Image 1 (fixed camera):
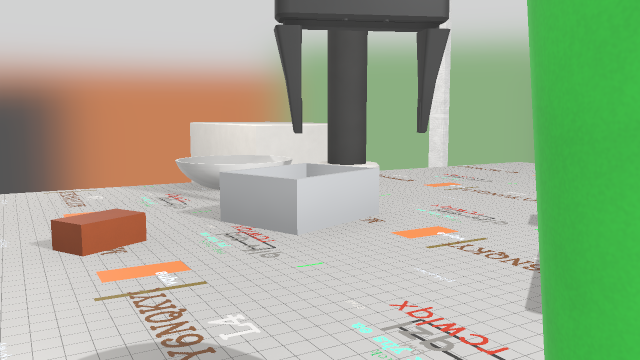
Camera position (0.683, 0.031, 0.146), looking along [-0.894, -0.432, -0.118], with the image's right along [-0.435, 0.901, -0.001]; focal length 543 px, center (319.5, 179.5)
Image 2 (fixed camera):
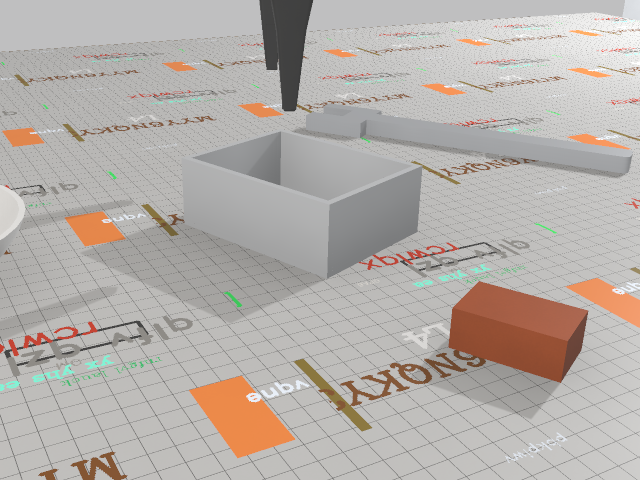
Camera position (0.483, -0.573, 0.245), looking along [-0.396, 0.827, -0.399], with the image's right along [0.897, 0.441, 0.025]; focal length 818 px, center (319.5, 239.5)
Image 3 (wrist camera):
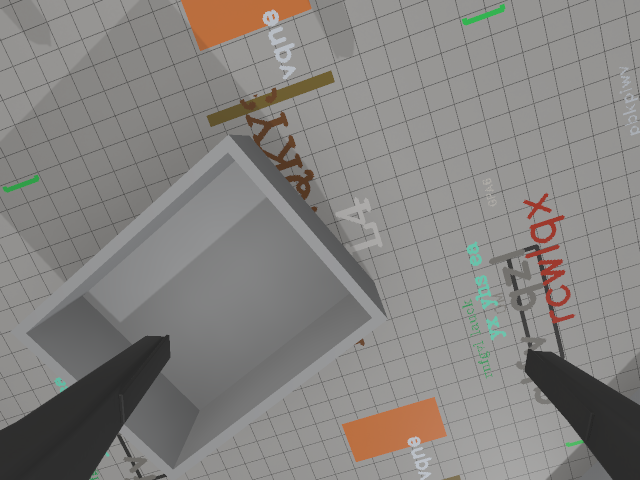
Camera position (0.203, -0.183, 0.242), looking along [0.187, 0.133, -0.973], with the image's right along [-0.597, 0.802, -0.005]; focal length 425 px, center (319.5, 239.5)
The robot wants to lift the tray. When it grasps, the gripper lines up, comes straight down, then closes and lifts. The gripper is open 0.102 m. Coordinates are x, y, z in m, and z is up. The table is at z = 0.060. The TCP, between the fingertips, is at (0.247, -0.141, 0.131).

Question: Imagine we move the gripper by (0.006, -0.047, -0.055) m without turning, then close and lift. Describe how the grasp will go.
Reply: It slips out as the fingers close.
